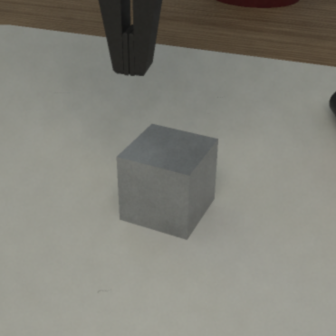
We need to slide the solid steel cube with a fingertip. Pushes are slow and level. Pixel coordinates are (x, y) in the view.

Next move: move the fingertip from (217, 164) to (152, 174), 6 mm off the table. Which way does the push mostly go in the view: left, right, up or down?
left

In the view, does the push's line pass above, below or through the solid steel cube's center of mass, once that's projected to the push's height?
Above it

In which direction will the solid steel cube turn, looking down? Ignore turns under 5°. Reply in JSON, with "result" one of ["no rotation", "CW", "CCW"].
{"result": "CCW"}
